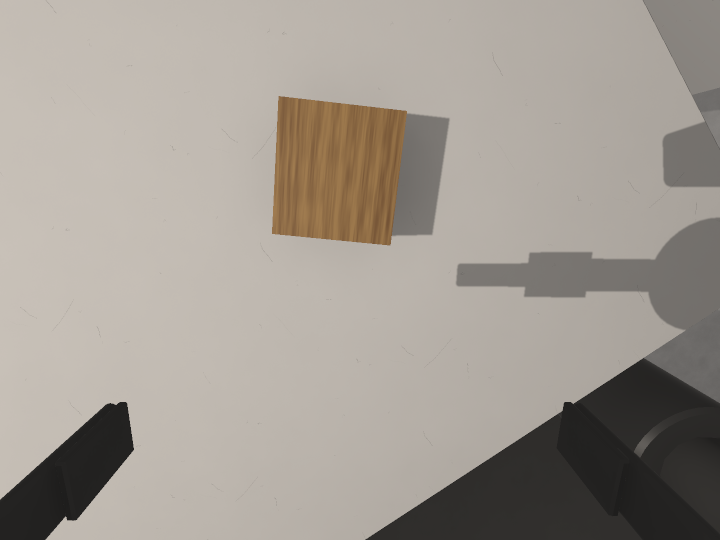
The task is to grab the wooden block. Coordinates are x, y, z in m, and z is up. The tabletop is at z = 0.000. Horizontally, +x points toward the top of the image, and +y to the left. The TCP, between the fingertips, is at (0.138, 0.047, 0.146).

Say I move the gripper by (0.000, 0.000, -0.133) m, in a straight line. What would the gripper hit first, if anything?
Nothing

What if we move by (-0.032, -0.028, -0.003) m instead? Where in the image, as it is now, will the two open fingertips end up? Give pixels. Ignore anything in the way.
(263, 523) and (640, 520)

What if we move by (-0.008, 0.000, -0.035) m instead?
(196, 378) and (498, 379)

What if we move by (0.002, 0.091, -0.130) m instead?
(105, 278) and (282, 279)

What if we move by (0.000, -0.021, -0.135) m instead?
(299, 278) and (468, 280)
